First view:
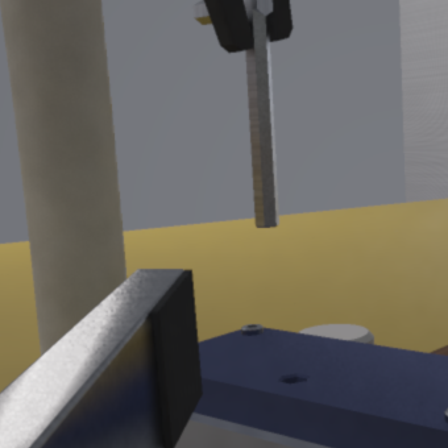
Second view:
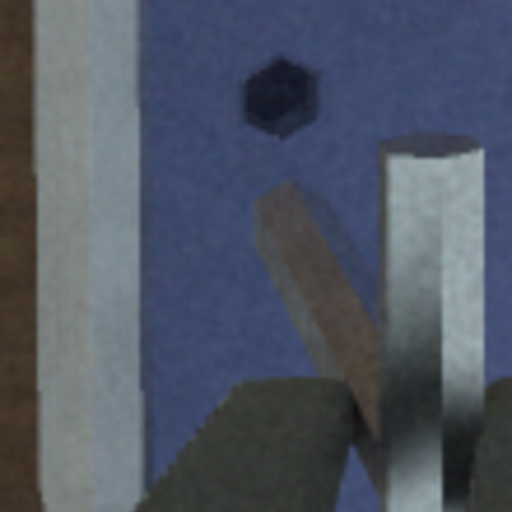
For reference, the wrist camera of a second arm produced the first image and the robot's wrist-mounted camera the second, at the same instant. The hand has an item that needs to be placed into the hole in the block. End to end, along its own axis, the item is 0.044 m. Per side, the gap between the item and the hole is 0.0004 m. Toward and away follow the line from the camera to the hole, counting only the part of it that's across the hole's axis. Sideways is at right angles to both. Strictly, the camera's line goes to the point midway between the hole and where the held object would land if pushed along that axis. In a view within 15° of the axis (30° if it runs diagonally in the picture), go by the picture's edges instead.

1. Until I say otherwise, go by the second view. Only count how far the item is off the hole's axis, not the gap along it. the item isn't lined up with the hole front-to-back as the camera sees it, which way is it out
forward, toward the camera
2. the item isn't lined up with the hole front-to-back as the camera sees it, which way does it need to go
back, away from the camera
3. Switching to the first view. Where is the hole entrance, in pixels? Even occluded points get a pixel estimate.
[293, 378]
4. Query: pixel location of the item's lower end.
[267, 226]
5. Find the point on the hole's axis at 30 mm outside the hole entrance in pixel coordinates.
[286, 231]
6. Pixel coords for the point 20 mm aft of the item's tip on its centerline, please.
[261, 122]
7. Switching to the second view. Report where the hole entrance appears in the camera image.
[282, 101]
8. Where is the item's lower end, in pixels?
[289, 217]
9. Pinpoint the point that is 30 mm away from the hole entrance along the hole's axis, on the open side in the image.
[358, 222]
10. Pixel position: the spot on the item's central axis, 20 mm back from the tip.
[347, 324]
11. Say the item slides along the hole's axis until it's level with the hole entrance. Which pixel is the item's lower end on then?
[220, 91]
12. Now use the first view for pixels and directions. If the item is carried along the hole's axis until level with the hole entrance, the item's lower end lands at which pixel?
[276, 383]
